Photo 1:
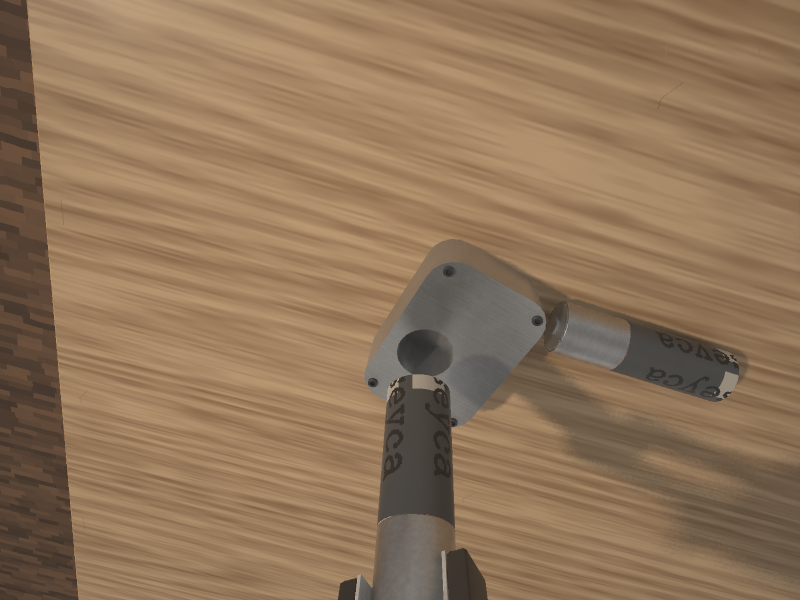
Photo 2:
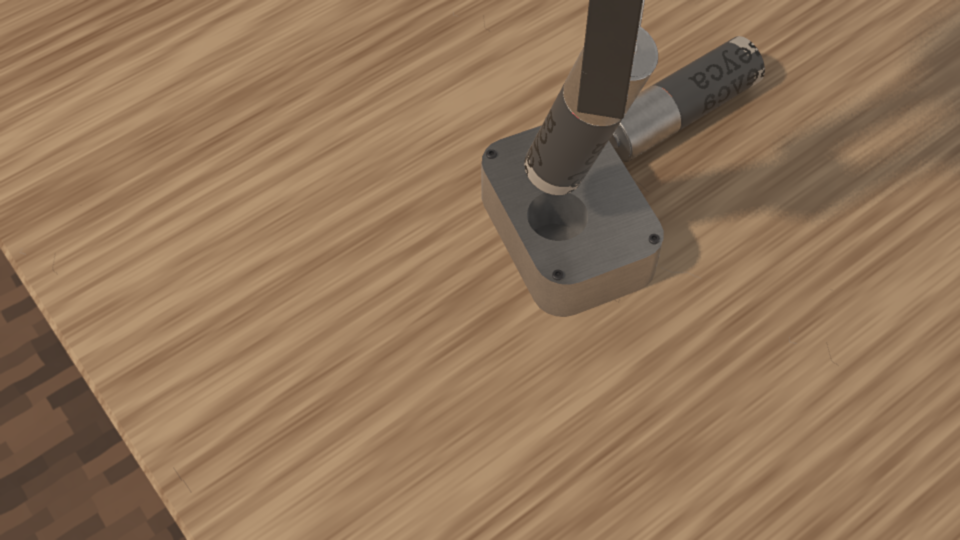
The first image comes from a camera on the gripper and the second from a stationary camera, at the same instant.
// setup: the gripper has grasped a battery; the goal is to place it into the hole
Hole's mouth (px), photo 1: (425, 353)
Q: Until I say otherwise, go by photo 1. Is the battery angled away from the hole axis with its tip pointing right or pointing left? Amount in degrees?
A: Left, 3 degrees
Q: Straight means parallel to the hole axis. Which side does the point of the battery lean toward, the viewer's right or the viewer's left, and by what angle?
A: The viewer's left, 3°
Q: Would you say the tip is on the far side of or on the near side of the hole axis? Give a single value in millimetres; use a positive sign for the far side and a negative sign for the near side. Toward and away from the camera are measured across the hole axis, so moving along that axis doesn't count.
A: -2.5
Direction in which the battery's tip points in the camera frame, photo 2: [-0.23, 0.41, 0.88]
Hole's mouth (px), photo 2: (557, 215)
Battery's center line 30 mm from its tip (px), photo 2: (581, 121)
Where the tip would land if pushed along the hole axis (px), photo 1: (422, 348)
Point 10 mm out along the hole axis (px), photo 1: (424, 369)
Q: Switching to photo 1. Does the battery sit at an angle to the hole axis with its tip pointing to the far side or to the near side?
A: Near side
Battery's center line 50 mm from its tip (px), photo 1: (415, 550)
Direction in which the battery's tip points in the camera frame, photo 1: [0.04, -0.68, 0.73]
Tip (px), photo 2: (554, 168)
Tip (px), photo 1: (418, 393)
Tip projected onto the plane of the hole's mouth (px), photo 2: (550, 214)
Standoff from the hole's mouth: 27.1 mm
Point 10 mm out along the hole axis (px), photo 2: (559, 199)
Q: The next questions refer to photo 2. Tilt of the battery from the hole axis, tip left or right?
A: Left
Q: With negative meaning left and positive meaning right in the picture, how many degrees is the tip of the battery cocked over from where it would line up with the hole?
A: -14°
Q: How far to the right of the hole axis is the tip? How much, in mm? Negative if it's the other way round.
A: -2.7
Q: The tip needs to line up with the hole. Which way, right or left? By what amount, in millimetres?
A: Right, 2.7 mm
